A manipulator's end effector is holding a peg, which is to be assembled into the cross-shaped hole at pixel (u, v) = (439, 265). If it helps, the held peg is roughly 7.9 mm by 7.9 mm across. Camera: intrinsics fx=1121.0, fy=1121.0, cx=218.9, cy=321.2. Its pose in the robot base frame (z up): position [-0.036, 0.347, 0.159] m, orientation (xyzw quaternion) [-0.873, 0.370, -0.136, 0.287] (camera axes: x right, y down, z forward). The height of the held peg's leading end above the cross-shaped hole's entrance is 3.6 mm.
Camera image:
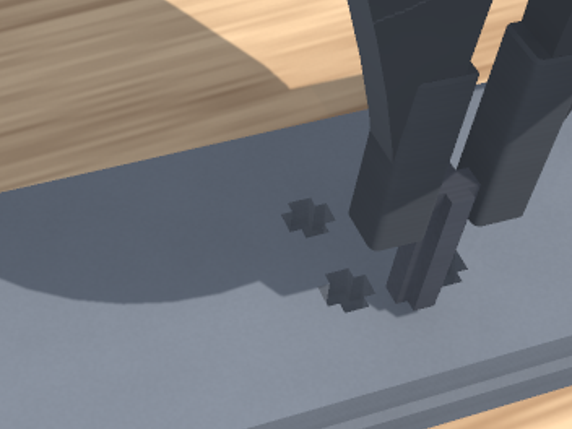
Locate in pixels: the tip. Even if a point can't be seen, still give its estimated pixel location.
(412, 289)
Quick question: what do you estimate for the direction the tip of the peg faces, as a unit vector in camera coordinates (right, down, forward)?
[-0.09, 0.62, 0.78]
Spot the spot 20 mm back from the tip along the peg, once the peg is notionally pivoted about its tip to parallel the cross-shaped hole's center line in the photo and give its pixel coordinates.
(435, 203)
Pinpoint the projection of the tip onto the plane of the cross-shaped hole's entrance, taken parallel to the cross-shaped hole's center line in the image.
(409, 303)
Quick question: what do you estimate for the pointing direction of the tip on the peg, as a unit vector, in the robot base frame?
[-0.06, 0.03, -1.00]
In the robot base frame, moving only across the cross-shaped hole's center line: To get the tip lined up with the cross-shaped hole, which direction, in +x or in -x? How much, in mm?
+x, 10 mm
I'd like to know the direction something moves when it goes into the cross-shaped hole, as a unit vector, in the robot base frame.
[0.00, 0.00, -1.00]
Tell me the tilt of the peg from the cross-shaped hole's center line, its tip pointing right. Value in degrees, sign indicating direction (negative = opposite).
-3
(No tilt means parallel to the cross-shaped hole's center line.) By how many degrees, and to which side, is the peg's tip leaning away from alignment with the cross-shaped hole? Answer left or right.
3 degrees, left
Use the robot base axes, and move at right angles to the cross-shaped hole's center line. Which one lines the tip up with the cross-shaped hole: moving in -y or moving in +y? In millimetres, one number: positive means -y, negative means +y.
-1
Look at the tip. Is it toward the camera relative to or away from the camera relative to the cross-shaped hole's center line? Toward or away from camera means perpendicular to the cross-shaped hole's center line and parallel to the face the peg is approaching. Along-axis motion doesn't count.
Toward
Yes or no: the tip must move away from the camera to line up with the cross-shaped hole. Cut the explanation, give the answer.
Yes
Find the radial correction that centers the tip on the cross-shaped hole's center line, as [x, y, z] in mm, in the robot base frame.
[9.9, 1.3, 0.0]
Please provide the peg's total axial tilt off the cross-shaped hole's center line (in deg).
4°
